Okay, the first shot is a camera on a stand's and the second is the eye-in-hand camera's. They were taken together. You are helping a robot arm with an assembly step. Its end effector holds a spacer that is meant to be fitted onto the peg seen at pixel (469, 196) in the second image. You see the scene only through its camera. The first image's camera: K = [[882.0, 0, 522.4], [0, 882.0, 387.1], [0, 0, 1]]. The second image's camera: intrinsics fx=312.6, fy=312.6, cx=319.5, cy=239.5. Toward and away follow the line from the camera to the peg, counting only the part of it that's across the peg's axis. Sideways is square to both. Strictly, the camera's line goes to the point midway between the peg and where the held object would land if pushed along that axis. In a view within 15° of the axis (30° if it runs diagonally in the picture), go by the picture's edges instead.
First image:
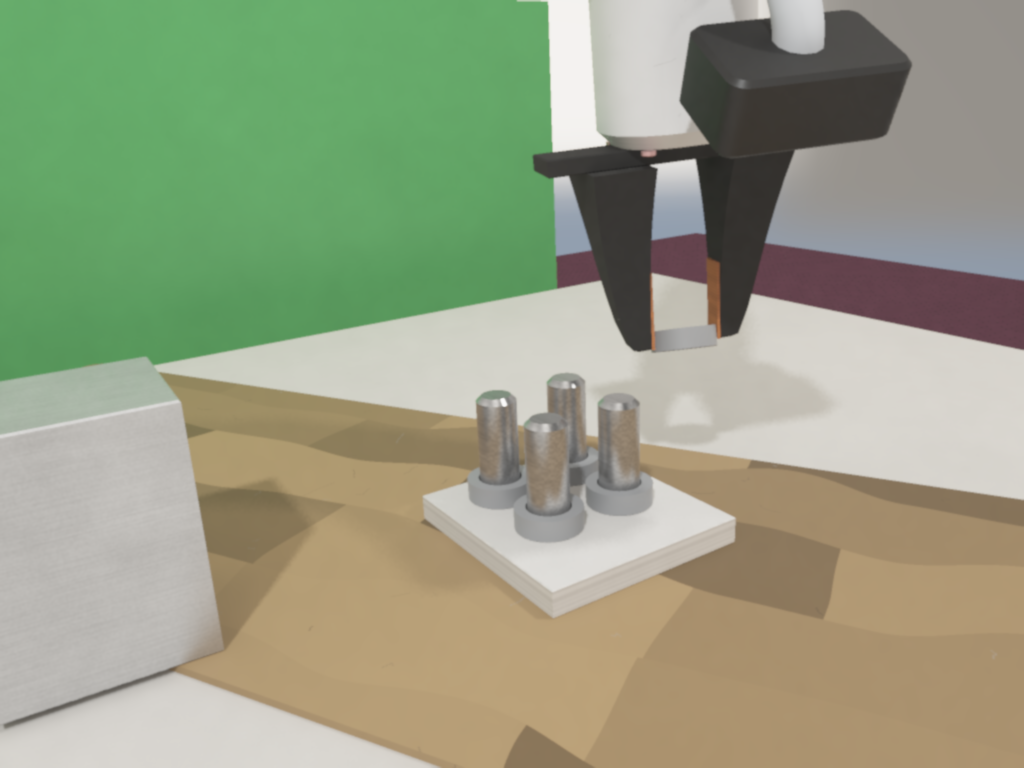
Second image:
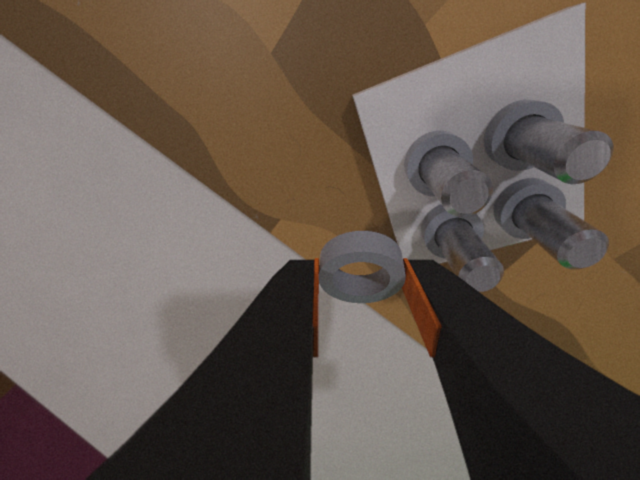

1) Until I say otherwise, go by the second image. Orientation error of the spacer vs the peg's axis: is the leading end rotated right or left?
Right

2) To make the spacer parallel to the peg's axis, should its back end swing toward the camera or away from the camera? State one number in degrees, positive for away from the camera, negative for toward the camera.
-16.1

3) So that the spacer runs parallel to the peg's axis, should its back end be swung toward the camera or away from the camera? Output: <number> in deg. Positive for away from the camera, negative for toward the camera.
-16.1

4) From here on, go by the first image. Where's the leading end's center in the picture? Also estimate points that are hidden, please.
(684, 349)

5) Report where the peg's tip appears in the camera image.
(618, 398)

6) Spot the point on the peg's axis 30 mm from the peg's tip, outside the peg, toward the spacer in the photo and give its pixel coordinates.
(618, 315)

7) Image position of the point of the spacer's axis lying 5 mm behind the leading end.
(682, 336)

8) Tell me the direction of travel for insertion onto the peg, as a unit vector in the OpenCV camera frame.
[0.04, 0.95, 0.32]

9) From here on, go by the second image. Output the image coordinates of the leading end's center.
(360, 258)

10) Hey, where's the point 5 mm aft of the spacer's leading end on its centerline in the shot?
(360, 272)

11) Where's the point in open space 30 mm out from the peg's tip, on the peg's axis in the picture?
(518, 246)

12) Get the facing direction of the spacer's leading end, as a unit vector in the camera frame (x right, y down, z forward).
[0.06, -0.73, 0.68]

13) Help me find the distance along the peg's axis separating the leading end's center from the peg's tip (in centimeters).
0.99 cm

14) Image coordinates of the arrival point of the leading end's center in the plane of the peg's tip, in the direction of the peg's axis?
(358, 242)

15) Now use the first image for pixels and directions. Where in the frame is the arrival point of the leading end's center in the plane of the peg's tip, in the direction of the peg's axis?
(683, 374)
